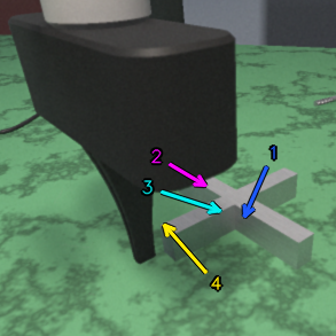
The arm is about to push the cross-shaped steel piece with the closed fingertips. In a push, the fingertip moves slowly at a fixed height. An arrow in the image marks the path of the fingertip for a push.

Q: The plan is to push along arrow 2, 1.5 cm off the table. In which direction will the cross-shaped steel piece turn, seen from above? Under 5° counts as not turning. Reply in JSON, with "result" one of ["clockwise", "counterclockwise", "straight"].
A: {"result": "straight"}
